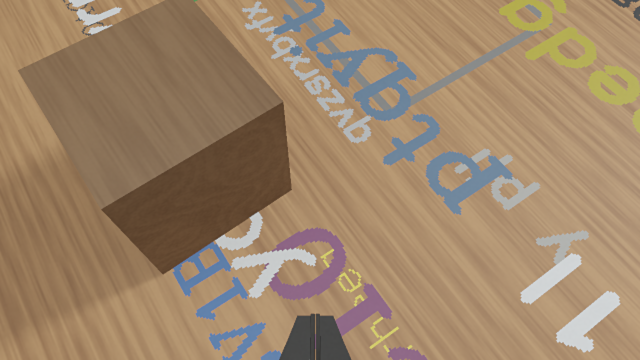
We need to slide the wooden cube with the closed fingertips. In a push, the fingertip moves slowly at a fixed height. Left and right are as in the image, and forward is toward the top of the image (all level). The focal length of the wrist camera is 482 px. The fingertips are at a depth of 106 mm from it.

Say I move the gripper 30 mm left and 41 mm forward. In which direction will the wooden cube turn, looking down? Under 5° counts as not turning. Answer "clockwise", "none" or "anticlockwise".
none
